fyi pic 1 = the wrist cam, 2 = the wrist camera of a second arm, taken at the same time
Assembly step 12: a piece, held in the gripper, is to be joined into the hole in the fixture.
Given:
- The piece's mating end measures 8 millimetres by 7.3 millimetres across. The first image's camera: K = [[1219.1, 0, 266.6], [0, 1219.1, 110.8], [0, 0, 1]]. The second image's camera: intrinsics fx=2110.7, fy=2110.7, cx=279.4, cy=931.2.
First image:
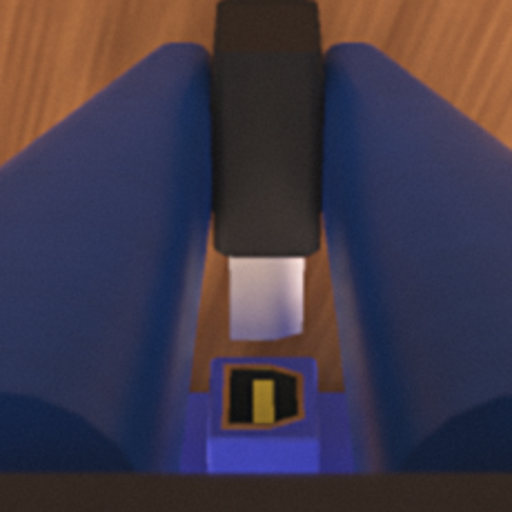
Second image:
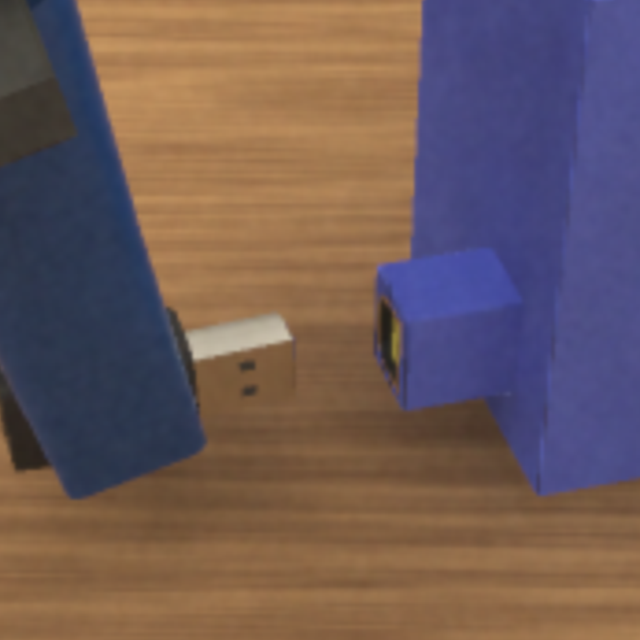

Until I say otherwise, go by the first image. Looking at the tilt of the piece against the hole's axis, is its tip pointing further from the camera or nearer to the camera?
nearer
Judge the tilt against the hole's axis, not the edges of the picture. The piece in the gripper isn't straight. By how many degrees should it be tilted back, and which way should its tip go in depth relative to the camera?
3°, tip away from the camera
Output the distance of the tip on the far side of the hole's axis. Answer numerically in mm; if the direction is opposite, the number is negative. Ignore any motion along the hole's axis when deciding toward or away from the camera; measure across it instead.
-0.6
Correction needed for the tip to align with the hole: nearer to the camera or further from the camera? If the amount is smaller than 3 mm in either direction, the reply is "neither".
neither
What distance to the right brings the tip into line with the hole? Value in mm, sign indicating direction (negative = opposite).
-0.4
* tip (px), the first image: (266, 316)
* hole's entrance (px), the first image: (263, 396)
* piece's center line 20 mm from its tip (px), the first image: (267, 155)
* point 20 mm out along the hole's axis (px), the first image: (263, 256)
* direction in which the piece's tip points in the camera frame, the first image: [0.00, 0.87, 0.50]
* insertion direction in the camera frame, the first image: [0.00, 0.84, 0.54]
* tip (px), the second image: (287, 350)
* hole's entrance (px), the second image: (389, 338)
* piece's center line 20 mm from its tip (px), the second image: (120, 386)
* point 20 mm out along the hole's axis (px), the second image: (224, 366)
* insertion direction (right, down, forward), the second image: [0.96, -0.21, 0.16]
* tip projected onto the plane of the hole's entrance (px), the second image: (388, 333)
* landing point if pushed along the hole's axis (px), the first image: (266, 399)
